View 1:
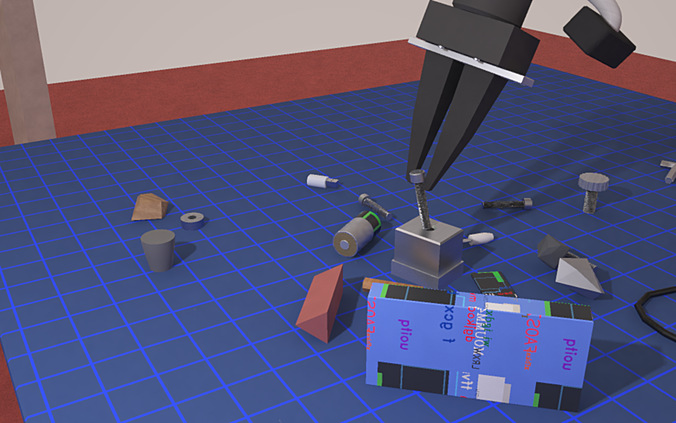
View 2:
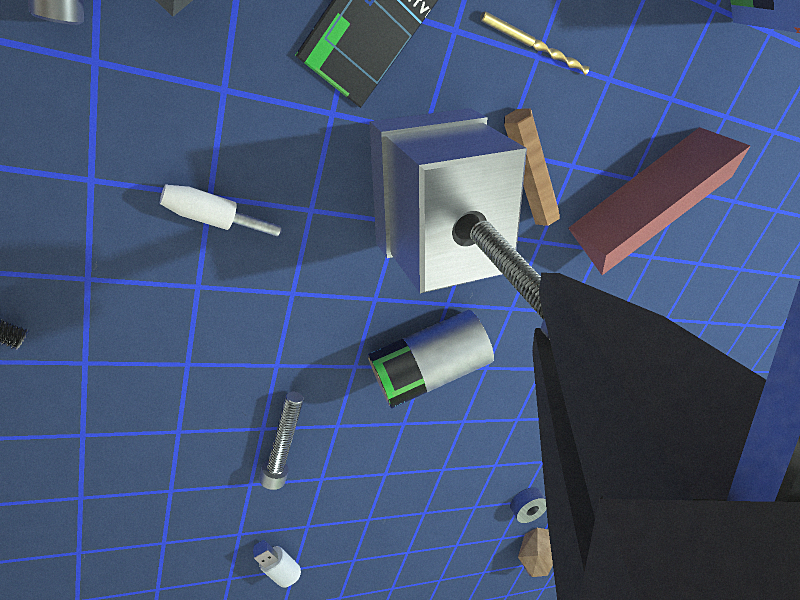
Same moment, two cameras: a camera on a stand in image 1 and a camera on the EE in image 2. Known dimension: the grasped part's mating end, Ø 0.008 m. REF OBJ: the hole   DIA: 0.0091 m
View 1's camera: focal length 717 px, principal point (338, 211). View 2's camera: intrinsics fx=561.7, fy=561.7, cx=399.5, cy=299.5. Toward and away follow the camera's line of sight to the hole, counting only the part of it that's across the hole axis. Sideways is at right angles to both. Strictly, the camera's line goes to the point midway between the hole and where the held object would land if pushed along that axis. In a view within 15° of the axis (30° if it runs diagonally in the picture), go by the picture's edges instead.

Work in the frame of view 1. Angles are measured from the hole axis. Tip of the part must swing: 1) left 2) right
1
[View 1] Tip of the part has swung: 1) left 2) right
2
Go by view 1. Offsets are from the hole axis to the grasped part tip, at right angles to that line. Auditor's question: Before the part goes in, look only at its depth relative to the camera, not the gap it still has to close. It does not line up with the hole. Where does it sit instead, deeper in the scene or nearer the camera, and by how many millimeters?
Nearer the camera, 2.4 mm
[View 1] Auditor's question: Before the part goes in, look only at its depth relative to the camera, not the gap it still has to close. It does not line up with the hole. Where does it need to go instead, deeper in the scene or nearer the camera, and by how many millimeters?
Deeper in the scene, 2.4 mm
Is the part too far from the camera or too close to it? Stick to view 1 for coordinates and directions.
Too close to the camera, by 2.4 mm.
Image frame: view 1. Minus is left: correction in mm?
2.3 mm
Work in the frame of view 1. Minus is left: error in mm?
-2.3 mm
